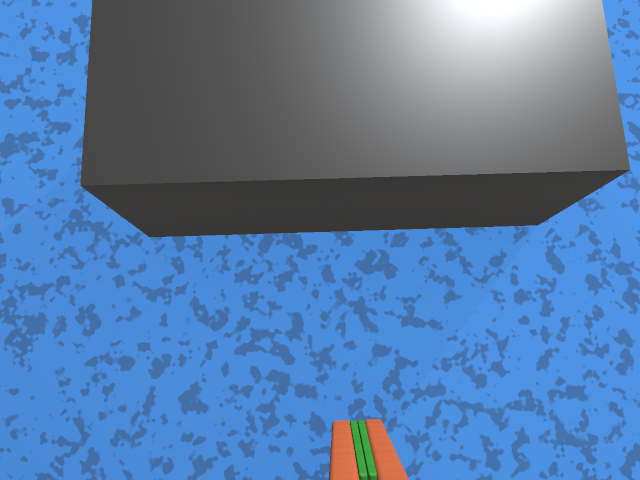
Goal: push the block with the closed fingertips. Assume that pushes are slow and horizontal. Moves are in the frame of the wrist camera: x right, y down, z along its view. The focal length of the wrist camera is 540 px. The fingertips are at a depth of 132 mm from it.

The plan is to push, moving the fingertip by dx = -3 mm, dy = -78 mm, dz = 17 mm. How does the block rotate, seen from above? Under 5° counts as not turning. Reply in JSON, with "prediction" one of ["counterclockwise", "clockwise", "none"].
{"prediction": "none"}

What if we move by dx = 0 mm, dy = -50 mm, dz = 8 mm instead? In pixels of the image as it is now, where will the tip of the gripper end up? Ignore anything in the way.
(355, 253)
